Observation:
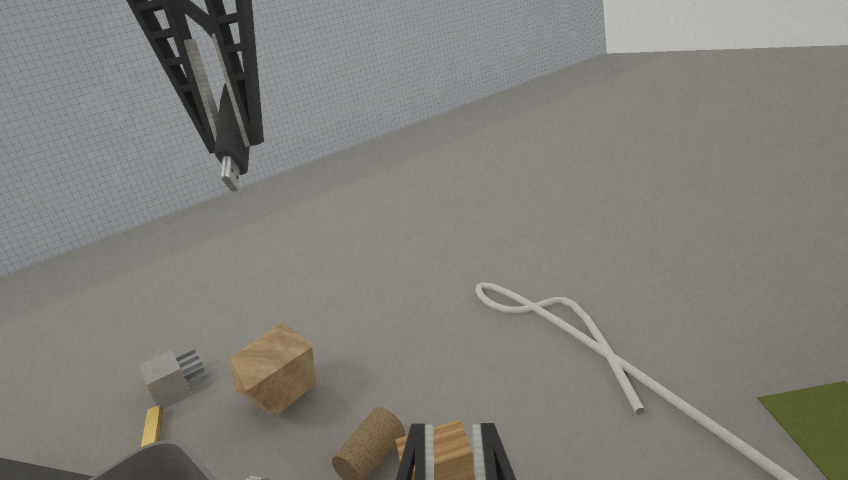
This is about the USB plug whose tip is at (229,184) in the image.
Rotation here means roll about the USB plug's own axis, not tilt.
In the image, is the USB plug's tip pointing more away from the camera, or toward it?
toward
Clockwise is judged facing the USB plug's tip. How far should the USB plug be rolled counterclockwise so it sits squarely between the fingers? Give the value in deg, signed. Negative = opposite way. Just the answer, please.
6.9
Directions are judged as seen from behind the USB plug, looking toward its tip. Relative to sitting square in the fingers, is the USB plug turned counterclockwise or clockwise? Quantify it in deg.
counterclockwise, 6.9°
